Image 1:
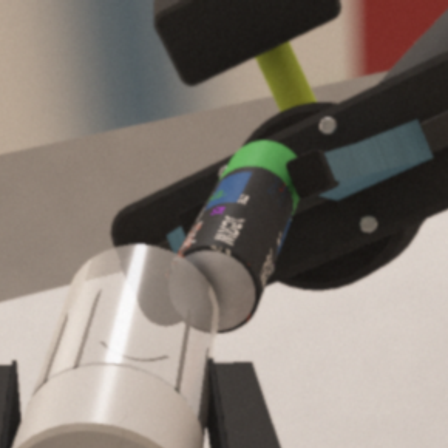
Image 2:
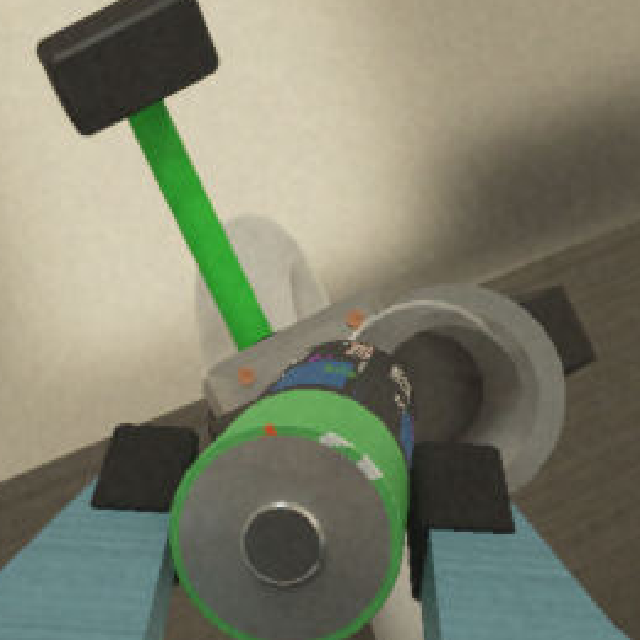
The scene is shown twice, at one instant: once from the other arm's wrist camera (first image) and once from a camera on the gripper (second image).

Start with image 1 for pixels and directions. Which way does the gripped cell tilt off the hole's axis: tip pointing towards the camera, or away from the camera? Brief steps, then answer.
Tip at (211, 291)
50 mm back along its center line: (252, 205)
If it were straight, that would be at (224, 191)
The difference has a component of 7.9 px away from the camera
At about 3.62 px/mm, that's 7.9 / 3.62 = 2.2 mm
Its tail end leans asin(2.2 / 50) = 3° that way, so its tip points towards the camera
So: towards
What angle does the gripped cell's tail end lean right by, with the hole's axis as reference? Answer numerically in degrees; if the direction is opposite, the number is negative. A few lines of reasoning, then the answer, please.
Tip at (211, 291)
50 mm back along its center line: (252, 205)
If it were straight, that would be at (224, 191)
The difference has a component of 29.9 px right
At about 3.94 px/mm, that's 29.9 / 3.94 = 7.6 mm
Its tail end leans asin(7.6 / 50) = 9° that way, so its tip points left
So: +9
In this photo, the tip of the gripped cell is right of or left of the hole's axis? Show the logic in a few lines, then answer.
Tip at (211, 291), hole at (142, 312)
Gap along the axis ≈ 1.6 mm
Pushed straight in, it lands at (210, 295)
Its miss has a component of 64.3 px right
Scale that way ≈ 4.66 px/mm
Offset = 64.3 / 4.66 = 13.8 mm
So: right
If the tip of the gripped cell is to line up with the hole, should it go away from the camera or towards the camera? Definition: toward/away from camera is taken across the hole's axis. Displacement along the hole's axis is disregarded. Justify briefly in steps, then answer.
Tip at (211, 291), hole at (142, 312)
Gap along the axis ≈ 1.6 mm
Pushed straight in, it lands at (210, 295)
Its miss has a component of 29.4 px towards the camera
Scale that way ≈ 3.97 px/mm
Offset = 29.4 / 3.97 = 7.4 mm
So: away
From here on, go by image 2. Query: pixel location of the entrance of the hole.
(450, 399)
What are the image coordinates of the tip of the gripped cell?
(344, 411)
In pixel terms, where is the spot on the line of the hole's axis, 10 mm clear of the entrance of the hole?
(459, 401)
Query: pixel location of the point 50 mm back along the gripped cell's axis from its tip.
(307, 489)
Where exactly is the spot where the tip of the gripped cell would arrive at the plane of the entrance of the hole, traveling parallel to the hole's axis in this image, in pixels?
(344, 411)
